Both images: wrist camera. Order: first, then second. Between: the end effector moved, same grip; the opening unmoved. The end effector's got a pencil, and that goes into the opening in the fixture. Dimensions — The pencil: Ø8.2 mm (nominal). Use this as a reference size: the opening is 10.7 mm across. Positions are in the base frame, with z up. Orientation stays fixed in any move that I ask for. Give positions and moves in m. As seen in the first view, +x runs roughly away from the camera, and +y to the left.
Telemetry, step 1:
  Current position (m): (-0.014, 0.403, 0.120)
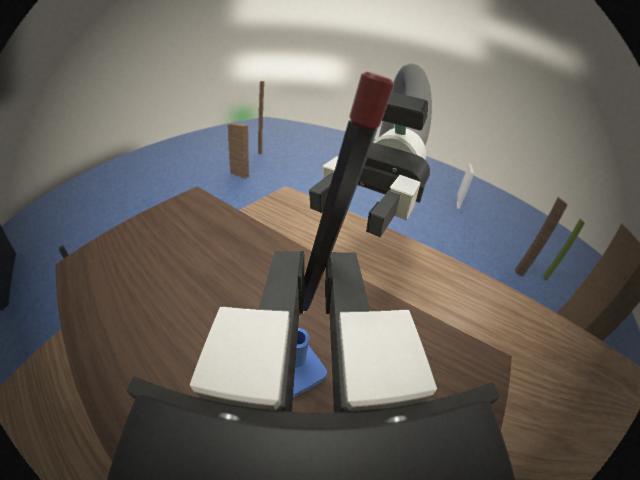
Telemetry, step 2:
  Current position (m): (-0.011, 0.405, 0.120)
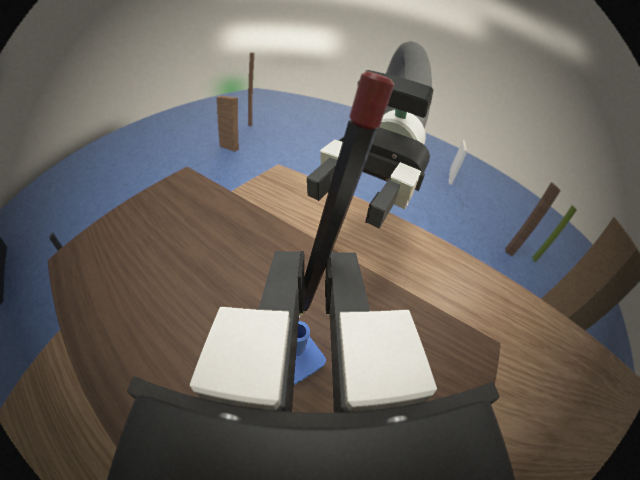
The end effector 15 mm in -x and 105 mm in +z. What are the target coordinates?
(-0.026, 0.405, 0.225)
